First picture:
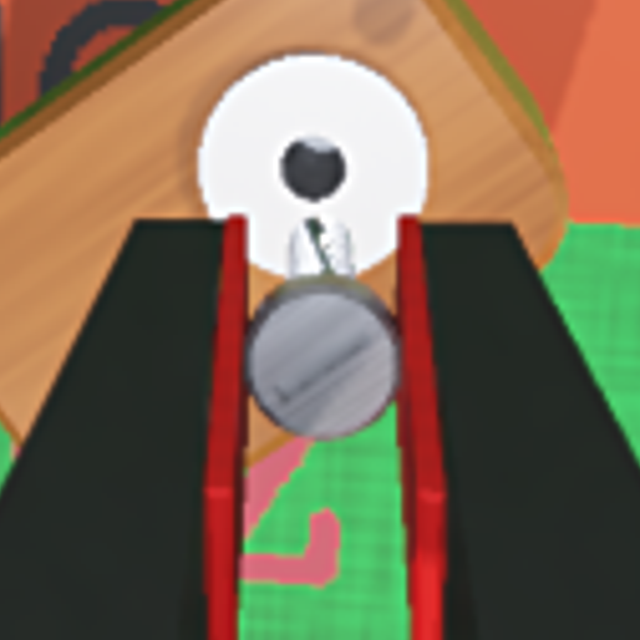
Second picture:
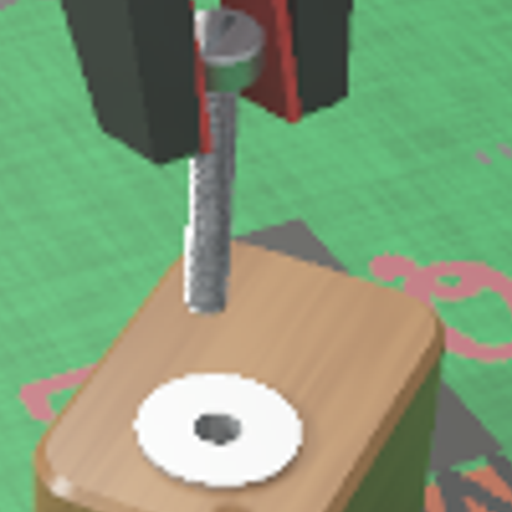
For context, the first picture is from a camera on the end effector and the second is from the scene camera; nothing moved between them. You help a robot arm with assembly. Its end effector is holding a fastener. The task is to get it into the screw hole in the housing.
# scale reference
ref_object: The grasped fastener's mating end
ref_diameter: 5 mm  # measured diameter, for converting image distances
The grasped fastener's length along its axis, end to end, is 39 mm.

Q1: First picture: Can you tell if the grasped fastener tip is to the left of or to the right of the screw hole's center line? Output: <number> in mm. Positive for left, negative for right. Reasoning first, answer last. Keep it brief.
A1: Tip at (320, 244), screw hole at (313, 168)
Gap along the axis ≈ 18.3 mm
Pushed straight in, it lands at (328, 195)
Its miss has a component of 15.9 px right
Scale that way ≈ 11.78 px/mm
Offset = 15.9 / 11.78 = 1.3 mm
So: -1.3

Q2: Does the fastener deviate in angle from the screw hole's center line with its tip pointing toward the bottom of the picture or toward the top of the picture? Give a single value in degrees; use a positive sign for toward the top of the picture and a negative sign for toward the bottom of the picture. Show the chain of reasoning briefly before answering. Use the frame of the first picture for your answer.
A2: Tip at (320, 244)
30 mm back along its center line: (322, 330)
If it were straight, that would be at (302, 351)
The difference has a component of 21.0 px toward the top of the picture
At about 15.33 px/mm, that's 21.0 / 15.33 = 1.4 mm
Its back end leans asin(1.4 / 30) = 3° that way, so its tip points toward the bottom of the picture
So: -3

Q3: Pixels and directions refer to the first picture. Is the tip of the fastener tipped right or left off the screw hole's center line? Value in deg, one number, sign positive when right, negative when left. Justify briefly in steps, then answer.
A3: Tip at (320, 244)
30 mm back along its center line: (322, 330)
If it were straight, that would be at (302, 351)
The difference has a component of 19.6 px right
At about 15.83 px/mm, that's 19.6 / 15.83 = 1.2 mm
Its back end leans asin(1.2 / 30) = 2° that way, so its tip points left
So: -2

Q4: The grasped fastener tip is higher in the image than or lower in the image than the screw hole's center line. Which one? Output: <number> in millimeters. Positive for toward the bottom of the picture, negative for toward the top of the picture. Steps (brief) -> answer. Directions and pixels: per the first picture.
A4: Tip at (320, 244), screw hole at (313, 168)
Gap along the axis ≈ 18.3 mm
Pushed straight in, it lands at (328, 195)
Its miss has a component of 26.8 px toward the bottom of the picture
Scale that way ≈ 11.53 px/mm
Offset = 26.8 / 11.53 = 2.3 mm
So: 2.3

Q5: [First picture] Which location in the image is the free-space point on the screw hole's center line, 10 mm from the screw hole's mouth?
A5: (307, 192)

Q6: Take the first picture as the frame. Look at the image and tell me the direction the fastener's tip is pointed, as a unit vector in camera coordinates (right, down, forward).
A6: [0.07, -0.10, 0.99]

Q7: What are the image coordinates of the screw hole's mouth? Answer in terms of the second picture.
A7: (218, 428)

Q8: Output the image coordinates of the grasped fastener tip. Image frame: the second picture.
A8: (206, 302)

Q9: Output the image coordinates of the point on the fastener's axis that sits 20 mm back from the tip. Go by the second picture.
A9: (212, 170)

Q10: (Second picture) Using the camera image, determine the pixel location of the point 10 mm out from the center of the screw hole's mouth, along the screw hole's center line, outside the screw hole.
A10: (222, 364)

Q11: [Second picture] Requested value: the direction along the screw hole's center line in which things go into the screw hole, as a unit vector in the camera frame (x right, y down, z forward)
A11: [0.05, 0.78, 0.62]

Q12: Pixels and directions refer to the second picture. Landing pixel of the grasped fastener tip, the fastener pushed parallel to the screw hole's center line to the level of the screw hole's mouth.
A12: (198, 419)
